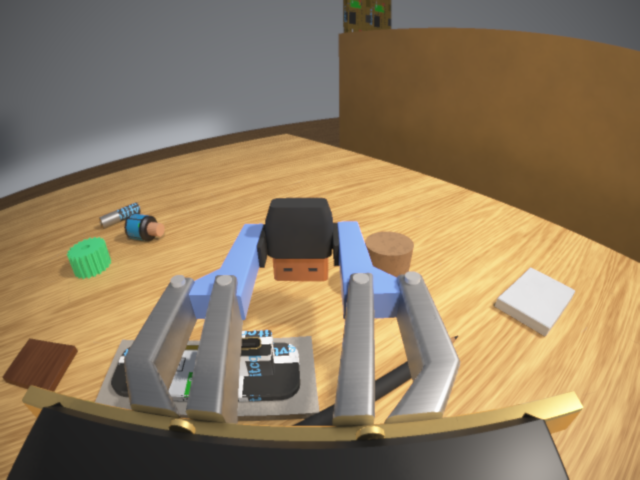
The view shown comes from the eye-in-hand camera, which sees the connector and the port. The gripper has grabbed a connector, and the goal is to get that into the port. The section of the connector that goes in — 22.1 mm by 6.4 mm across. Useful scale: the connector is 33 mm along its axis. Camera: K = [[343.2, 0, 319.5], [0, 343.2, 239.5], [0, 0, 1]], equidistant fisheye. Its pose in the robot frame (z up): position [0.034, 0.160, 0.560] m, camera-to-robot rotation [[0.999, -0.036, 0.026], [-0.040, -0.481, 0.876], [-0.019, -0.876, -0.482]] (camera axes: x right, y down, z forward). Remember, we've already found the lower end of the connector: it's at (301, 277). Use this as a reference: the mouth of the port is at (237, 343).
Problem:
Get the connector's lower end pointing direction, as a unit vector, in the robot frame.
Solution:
[-0.02, -0.02, -1.00]
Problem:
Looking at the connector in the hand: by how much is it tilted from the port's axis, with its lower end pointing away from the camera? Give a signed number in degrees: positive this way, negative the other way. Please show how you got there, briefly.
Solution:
If it were straight, the connector would be seen about 55° from end-on
It's seen about 56° from end-on
Its upper end leans 56 - 55 = 1° further from the camera, so its lower end points nearer to the camera
Final answer: -1
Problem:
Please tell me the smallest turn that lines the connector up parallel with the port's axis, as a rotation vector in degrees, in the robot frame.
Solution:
[1, -1, 0]
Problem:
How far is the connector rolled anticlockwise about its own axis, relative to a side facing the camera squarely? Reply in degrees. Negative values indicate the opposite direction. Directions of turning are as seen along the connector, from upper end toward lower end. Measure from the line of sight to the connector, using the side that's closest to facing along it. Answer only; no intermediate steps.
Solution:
-4
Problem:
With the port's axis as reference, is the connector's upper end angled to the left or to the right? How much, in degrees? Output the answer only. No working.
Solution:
1° right
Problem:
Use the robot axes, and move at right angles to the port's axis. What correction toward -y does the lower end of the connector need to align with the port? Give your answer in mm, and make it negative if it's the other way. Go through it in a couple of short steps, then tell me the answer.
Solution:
Move to the right ≈ -32.5 mm, along [0.98, 0.18, 0.00]
Move further from the camera ≈ 8.1 mm, along [-0.18, 0.98, 0.00]
y: -32.5 × 0.18 + 8.1 × 0.98 = 2.1 mm
Final answer: -2.1
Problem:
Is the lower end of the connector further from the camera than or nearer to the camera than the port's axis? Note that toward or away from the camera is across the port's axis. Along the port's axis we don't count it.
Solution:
nearer
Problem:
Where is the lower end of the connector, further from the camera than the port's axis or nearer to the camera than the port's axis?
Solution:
nearer
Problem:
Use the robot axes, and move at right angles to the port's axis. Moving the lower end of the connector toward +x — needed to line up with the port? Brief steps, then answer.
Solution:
Move to the right ≈ -32.5 mm, along [0.98, 0.18, 0.00]
Move further from the camera ≈ 8.1 mm, along [-0.18, 0.98, 0.00]
x: -32.5 × 0.98 + 8.1 × -0.18 = -33.3 mm
Final answer: no
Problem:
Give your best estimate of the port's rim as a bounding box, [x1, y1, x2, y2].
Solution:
[214, 337, 260, 349]
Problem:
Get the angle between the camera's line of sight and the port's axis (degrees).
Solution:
46
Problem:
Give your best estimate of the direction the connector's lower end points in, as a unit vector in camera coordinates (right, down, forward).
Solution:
[0.00, 0.89, 0.46]
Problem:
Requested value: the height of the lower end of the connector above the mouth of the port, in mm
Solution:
40.6
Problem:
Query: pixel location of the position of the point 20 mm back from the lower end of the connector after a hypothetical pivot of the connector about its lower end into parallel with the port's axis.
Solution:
(298, 233)
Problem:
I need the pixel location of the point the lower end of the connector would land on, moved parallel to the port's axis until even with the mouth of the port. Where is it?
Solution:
(305, 345)
